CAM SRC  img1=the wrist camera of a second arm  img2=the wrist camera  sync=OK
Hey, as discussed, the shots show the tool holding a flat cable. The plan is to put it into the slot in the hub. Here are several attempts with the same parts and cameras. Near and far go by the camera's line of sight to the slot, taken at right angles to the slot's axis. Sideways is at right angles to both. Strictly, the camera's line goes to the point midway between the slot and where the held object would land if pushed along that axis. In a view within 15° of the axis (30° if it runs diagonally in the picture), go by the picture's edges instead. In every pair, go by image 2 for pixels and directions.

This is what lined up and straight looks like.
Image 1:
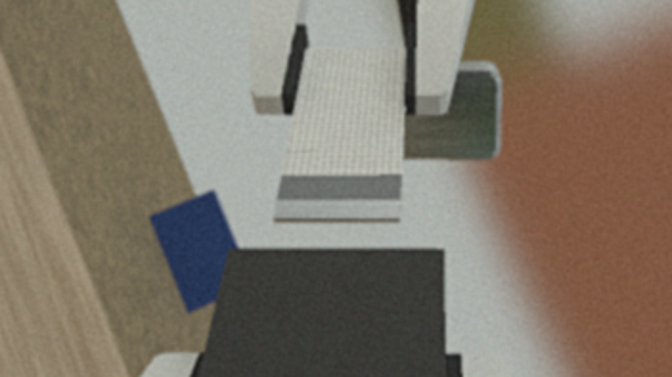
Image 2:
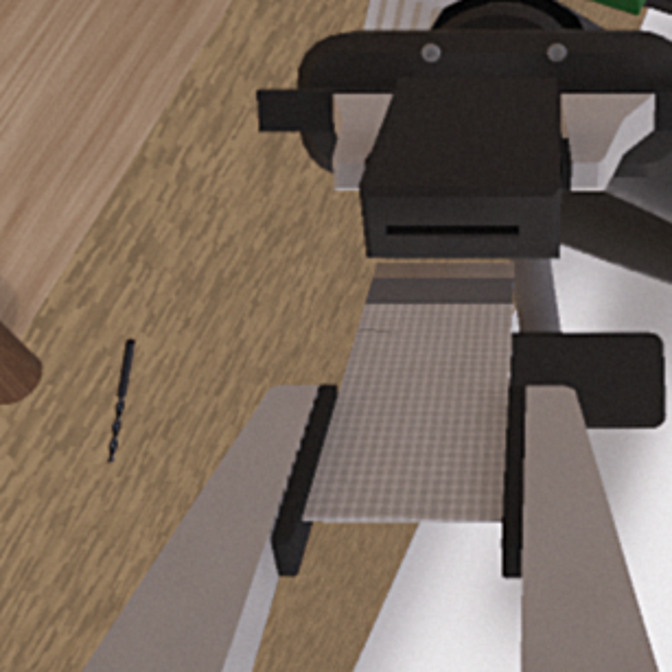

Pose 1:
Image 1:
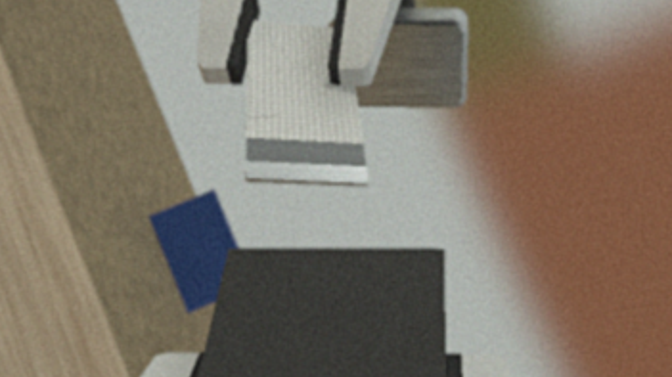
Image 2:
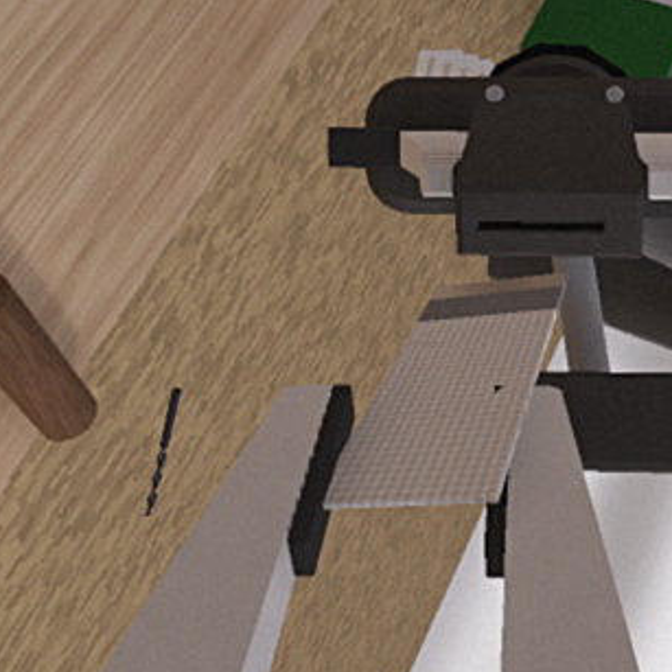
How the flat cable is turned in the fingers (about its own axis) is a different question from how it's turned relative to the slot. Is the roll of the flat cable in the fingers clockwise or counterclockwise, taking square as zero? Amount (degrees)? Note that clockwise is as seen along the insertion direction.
13° counterclockwise

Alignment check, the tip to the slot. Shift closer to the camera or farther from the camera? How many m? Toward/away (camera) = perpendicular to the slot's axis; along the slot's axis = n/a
0.0015 m closer

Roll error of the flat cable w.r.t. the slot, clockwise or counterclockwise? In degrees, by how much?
13° counterclockwise

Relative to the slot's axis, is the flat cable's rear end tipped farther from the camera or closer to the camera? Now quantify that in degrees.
1° farther

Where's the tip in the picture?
(501, 282)

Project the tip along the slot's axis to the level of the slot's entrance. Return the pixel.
(507, 232)

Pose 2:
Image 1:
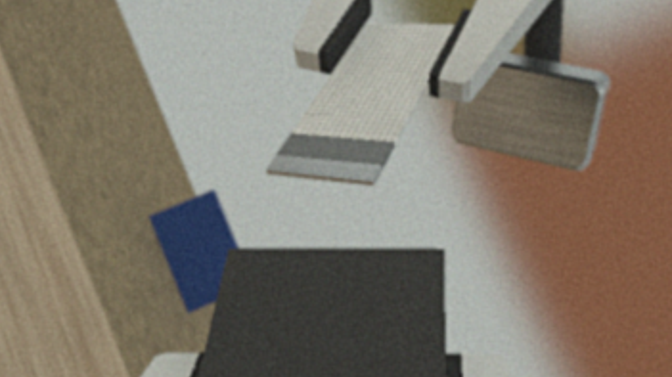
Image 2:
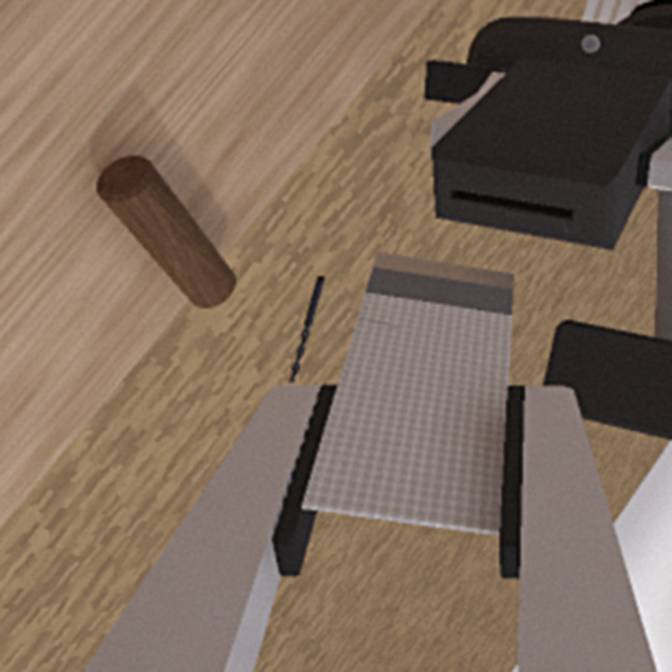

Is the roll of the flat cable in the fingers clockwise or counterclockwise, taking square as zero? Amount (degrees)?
11° clockwise

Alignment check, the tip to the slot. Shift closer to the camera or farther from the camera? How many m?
0.0034 m closer

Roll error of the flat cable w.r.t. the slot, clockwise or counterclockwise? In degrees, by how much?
11° clockwise

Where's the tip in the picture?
(445, 265)

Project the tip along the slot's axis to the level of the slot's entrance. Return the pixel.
(489, 208)

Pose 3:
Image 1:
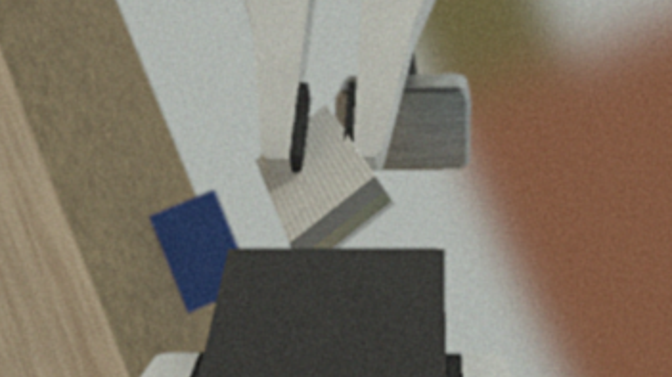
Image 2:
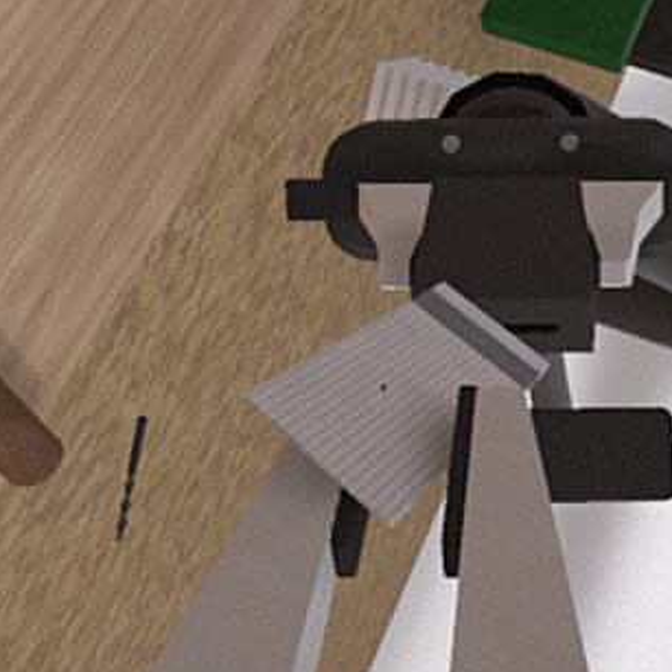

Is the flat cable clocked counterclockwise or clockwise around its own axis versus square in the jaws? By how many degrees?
32° clockwise

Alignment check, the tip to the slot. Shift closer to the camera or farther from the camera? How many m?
0.0118 m farther

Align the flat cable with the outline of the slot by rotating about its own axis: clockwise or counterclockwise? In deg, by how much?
29° counterclockwise

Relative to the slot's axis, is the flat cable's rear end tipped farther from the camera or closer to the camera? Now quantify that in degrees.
15° closer

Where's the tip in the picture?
(494, 325)

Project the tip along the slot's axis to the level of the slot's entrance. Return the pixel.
(496, 271)

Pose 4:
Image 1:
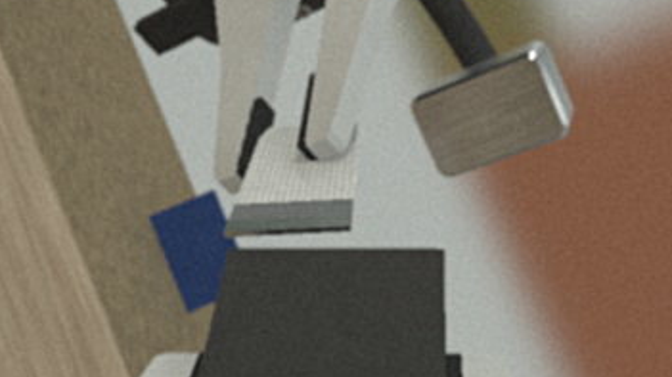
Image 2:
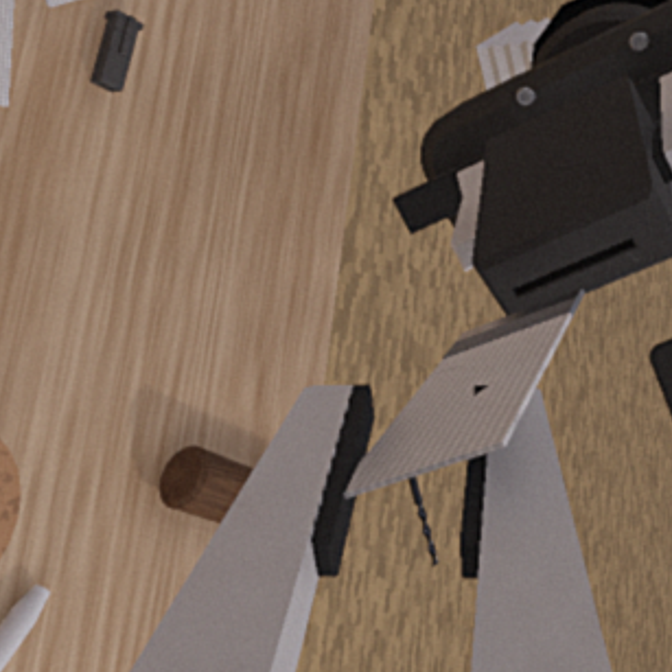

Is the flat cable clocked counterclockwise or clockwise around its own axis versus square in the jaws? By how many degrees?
25° counterclockwise

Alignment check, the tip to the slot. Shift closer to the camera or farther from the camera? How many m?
0.0023 m closer

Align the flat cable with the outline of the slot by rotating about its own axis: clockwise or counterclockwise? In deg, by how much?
1° counterclockwise

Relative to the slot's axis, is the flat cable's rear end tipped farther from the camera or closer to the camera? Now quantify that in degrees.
17° closer

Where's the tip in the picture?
(522, 313)

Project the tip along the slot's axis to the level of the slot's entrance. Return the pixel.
(523, 280)

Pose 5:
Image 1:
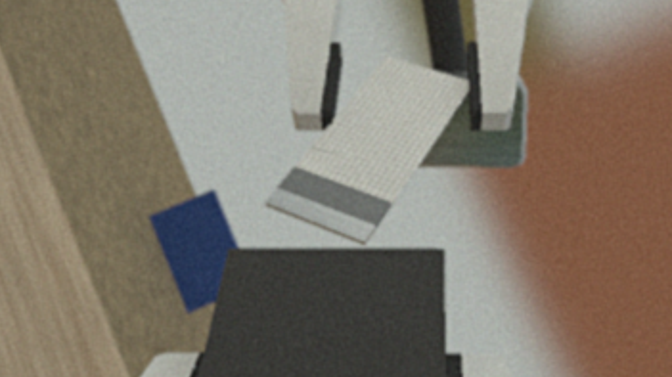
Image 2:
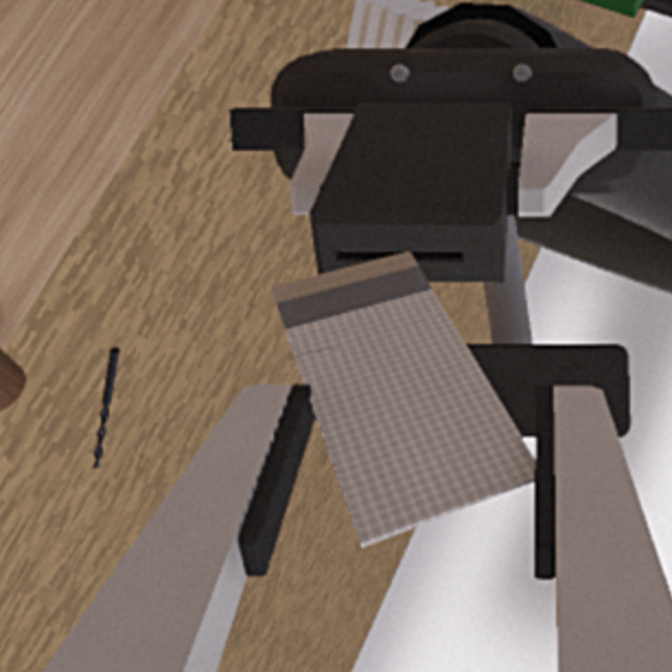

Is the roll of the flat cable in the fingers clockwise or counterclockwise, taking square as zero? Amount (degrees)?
0°

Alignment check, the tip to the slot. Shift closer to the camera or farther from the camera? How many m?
0.0059 m farther

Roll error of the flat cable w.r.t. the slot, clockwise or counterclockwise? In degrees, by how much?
0°

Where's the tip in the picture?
(342, 271)

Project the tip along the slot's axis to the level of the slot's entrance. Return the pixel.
(362, 215)
